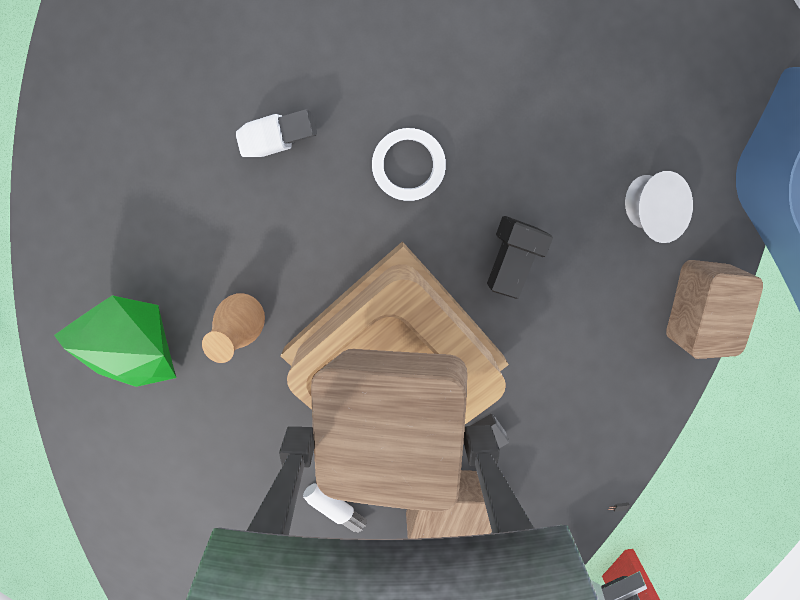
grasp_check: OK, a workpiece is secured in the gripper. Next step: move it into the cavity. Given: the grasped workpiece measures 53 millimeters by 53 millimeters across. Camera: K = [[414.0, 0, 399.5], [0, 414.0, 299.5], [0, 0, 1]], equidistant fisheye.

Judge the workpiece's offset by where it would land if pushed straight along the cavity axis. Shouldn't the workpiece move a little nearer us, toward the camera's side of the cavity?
No

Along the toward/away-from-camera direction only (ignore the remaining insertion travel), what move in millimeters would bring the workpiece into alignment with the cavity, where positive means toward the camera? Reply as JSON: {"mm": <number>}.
{"mm": -2.9}

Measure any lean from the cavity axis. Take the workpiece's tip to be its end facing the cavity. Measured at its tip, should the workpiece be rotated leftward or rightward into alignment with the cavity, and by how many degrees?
Leftward, 11°

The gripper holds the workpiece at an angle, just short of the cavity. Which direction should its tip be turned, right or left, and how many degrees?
Left, 11 degrees

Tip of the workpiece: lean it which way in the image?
Left

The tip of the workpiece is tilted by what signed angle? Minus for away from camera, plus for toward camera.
-14°

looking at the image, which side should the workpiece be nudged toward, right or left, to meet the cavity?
left
